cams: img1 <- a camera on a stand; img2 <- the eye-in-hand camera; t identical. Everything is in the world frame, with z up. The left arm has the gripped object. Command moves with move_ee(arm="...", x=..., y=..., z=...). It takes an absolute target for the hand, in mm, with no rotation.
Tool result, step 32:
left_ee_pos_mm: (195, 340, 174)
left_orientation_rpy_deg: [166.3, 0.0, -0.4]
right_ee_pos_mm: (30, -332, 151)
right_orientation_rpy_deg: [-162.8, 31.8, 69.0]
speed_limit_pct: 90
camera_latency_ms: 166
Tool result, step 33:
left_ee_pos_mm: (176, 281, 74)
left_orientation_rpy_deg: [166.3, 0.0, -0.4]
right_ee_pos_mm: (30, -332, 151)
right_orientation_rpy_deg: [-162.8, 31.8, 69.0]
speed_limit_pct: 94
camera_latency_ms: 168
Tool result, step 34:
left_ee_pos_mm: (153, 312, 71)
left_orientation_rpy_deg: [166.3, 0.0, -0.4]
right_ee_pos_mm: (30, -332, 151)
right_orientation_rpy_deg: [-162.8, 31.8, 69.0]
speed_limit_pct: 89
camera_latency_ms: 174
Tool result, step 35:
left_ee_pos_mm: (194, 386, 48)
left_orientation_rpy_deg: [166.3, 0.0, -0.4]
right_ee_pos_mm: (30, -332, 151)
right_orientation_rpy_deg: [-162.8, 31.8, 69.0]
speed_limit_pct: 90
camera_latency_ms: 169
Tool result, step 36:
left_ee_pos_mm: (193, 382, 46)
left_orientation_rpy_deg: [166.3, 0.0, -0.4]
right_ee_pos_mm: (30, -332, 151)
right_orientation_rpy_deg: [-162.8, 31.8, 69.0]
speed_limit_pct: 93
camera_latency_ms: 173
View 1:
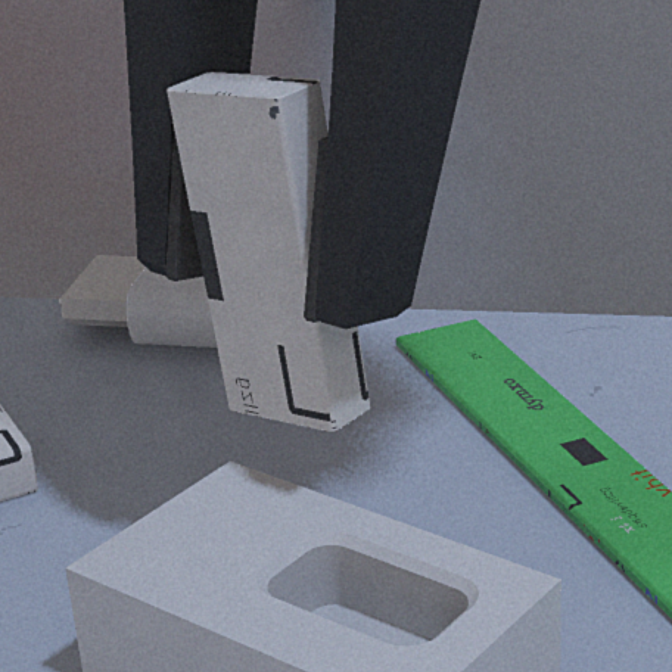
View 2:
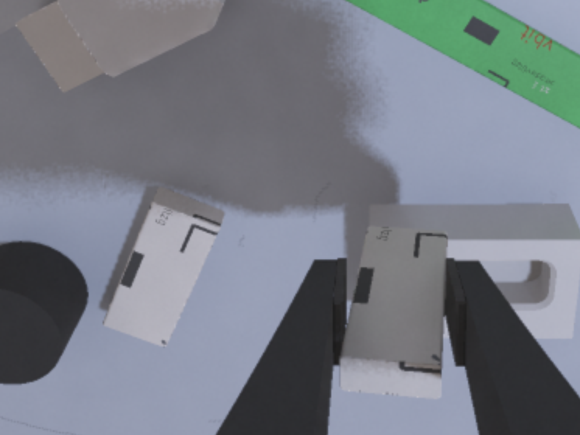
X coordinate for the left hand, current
193 mm
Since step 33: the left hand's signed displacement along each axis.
(17, 101, -28)
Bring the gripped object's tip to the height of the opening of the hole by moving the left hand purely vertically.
move_ee(arm="left", x=193, y=382, z=37)
